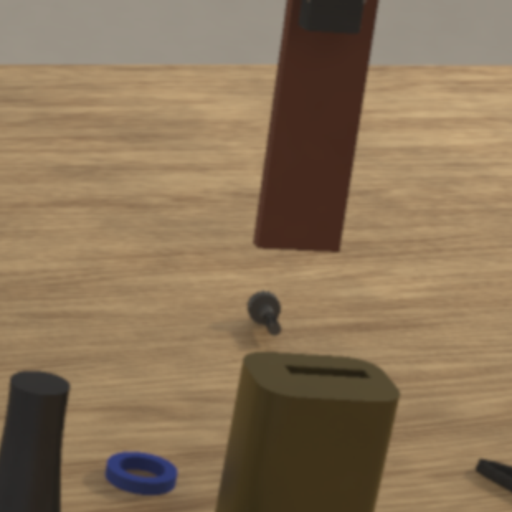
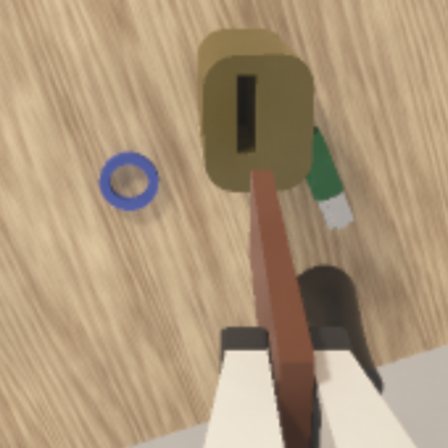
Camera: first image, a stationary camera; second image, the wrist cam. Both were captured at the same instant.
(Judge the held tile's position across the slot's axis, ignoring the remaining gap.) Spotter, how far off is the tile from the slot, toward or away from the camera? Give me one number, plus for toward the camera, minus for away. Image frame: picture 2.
-18 mm

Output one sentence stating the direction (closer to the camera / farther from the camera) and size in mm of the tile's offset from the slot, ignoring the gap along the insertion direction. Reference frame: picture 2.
The tile is 18 mm farther from the camera.

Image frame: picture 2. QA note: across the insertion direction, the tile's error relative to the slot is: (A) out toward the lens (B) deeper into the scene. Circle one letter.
B

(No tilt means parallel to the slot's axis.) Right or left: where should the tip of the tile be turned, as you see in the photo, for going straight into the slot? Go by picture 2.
left

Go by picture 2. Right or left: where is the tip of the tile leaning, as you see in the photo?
right

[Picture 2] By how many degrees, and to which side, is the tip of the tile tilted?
3° to the right
